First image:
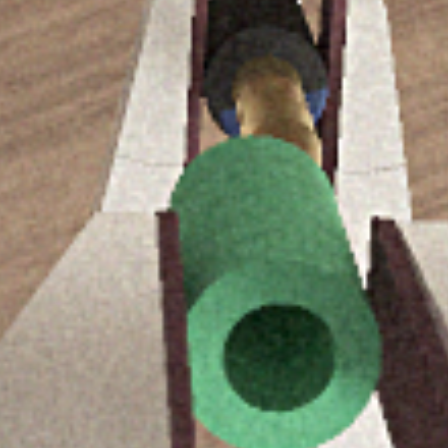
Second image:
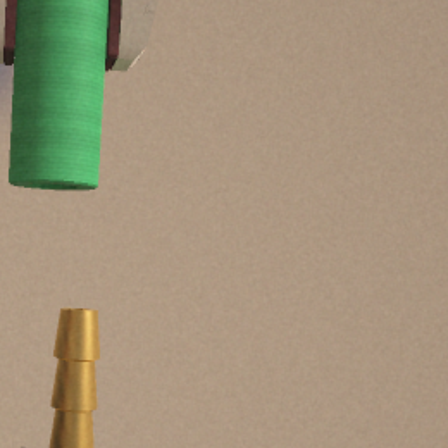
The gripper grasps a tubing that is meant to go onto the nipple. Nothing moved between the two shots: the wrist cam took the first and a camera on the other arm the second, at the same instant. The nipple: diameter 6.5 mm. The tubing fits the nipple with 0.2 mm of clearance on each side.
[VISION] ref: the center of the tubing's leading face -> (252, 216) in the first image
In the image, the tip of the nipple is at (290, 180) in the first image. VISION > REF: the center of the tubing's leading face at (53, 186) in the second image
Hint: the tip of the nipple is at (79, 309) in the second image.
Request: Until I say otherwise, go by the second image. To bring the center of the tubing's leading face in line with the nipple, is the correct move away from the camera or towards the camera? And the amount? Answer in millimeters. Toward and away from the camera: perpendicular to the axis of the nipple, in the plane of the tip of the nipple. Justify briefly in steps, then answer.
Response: The second image: leading end at (53, 186), nipple at (79, 309)
The first image: leading end at (252, 216), nipple at (290, 180)
Let g be the gap along the axis, d the offset away from the second image's camera, and s the offset to the right in the second image
s ≈ -4.4 mm
In the second image it looks 16.7 mm out along the axis: 1.0 g + 0.05 d = 16.7
In the first image it looks 1.8 mm out along the axis: 0.32 g - 0.88 d + 0.35 s = 1.8
Solving: g = 16.6 mm, d = 2.2 mm
=> Towards, 2.2 mm
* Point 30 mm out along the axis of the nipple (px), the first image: (327, 320)
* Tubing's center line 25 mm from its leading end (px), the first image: (278, 352)
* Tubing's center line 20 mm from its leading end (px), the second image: (60, 36)
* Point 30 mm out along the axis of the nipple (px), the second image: (91, 84)
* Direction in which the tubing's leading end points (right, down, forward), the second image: [-0.05, 0.99, 0.09]
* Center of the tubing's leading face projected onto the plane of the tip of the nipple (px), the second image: (47, 306)
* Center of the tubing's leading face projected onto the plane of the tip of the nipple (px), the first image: (239, 149)

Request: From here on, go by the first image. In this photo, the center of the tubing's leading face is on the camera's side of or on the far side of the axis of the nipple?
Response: Camera's side

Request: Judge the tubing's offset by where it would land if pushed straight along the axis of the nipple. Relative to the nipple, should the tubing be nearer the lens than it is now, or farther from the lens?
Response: Farther

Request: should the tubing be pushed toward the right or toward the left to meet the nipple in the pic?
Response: toward the right

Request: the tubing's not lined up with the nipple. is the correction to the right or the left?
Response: to the right
